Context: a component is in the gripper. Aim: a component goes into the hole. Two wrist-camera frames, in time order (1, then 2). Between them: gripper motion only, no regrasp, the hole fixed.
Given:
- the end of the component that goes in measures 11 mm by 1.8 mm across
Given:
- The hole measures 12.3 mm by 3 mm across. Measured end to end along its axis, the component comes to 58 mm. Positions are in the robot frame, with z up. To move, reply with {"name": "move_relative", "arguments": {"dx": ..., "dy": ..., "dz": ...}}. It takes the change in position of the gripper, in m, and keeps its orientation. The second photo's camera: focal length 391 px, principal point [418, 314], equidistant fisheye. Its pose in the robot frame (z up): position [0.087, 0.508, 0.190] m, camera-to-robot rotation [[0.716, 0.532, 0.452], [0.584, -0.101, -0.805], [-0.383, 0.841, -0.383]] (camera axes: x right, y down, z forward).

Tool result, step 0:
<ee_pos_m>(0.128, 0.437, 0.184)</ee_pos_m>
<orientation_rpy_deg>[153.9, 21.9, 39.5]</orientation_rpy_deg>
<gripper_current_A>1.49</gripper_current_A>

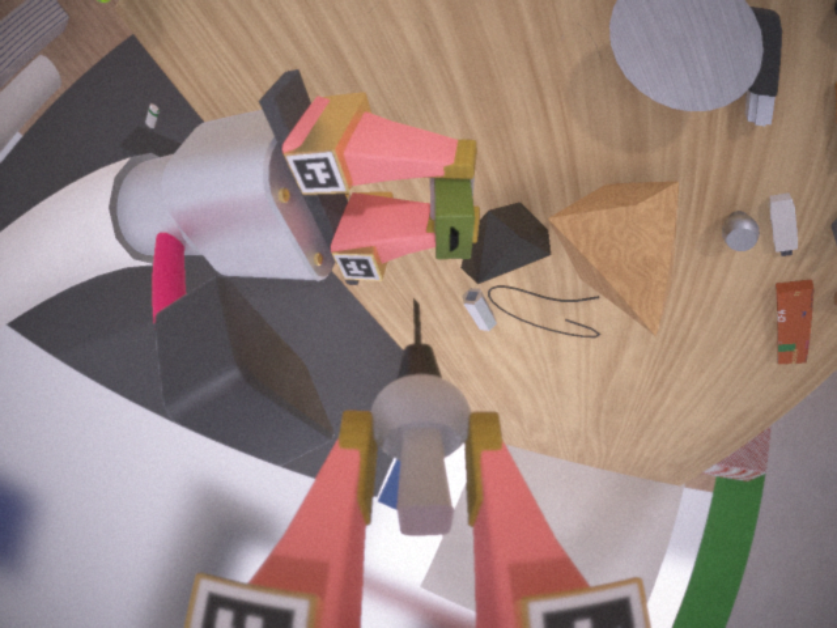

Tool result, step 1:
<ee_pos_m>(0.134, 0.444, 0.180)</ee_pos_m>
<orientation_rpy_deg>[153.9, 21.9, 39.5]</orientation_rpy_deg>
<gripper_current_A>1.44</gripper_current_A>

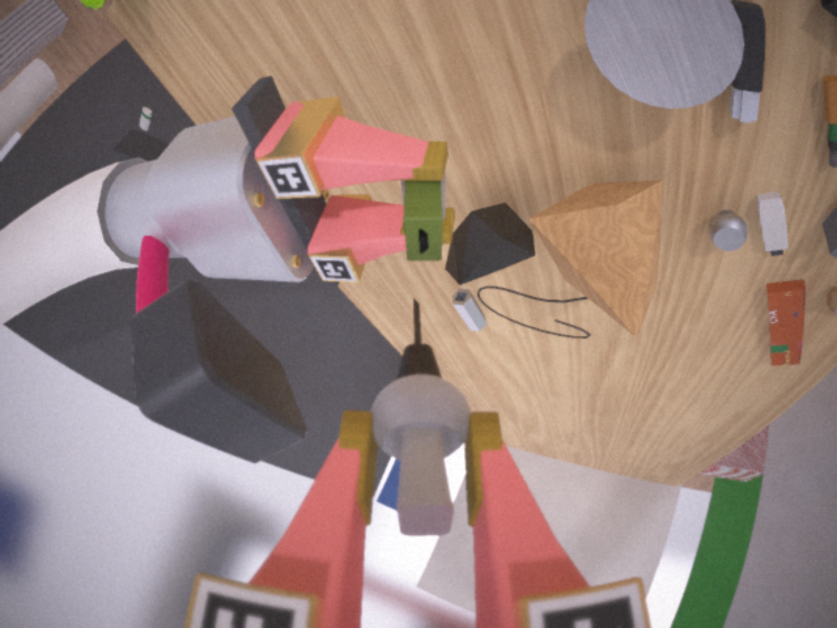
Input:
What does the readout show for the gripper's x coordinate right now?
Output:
0.134 m
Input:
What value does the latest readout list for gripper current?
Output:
1.44 A
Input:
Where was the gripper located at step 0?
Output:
(0.128, 0.437, 0.184)
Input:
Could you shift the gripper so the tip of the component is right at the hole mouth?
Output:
{"name": "move_relative", "arguments": {"dx": -0.004, "dy": -0.009, "dz": -0.025}}
